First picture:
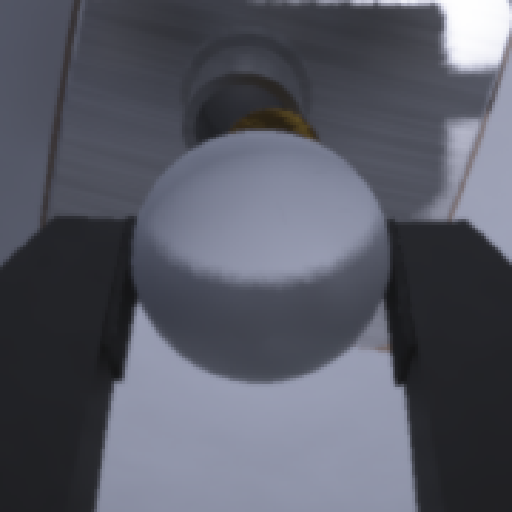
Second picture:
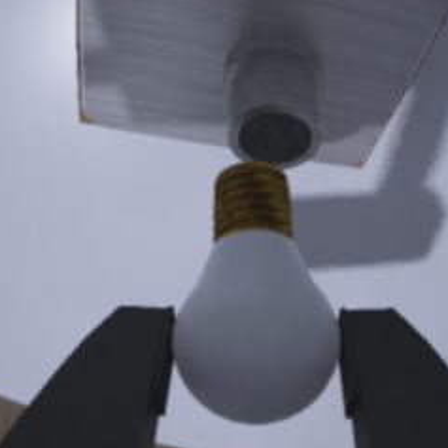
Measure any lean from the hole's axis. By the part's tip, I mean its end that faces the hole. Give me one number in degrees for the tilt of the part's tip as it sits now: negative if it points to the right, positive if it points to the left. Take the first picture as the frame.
-3°
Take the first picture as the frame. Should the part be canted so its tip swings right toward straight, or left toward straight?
Left
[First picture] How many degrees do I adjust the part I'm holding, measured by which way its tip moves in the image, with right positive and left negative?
-3°
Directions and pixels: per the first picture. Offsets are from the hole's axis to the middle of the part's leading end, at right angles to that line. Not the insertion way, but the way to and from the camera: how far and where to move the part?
0.8 mm farther from the camera
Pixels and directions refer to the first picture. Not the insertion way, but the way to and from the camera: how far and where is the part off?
0.8 mm too close to the camera
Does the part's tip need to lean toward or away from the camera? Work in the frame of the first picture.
It needs to lean toward the camera.
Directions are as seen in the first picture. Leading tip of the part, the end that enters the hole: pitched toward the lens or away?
Away
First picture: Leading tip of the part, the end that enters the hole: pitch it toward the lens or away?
Toward the lens
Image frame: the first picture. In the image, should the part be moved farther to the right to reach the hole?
No
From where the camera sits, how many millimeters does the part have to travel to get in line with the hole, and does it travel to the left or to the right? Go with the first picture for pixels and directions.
4.4 mm, to the left
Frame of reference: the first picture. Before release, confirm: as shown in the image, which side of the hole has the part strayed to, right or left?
Right
